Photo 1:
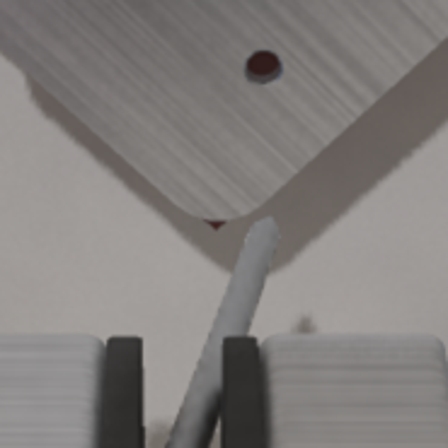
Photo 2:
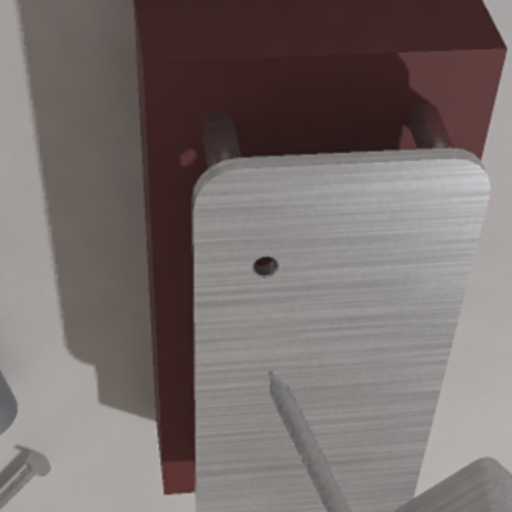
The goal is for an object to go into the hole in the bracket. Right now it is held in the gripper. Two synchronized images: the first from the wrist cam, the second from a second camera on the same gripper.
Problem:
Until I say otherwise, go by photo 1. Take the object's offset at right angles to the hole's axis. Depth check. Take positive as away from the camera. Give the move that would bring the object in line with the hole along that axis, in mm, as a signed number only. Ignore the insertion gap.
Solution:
-4.6

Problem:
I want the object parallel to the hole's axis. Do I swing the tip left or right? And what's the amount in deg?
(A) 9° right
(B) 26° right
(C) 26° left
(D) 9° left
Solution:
D

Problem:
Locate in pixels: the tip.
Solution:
[270, 218]

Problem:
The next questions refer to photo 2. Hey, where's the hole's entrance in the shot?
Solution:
[265, 267]

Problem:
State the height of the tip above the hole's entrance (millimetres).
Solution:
25.2 mm

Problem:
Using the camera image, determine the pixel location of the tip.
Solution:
[270, 372]

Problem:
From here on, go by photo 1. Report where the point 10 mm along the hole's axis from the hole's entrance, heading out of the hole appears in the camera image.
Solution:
[267, 104]

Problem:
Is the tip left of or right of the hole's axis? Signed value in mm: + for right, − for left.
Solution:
-0.9

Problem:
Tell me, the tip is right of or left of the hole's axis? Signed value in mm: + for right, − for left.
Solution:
-0.9

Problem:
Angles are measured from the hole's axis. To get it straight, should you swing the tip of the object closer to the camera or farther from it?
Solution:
closer

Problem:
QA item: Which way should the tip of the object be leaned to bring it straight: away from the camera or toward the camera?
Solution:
The tip should be leaned 5° toward the camera.

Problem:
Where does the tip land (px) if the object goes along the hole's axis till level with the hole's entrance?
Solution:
[259, 112]

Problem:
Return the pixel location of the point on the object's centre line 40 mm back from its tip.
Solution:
[193, 431]

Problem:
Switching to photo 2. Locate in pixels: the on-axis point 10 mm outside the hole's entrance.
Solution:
[275, 312]

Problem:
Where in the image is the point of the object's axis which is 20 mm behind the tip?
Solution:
[322, 477]

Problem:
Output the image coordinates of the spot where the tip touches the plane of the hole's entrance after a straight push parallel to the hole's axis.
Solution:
[245, 249]

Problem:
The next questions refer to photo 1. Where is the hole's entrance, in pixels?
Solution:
[263, 67]
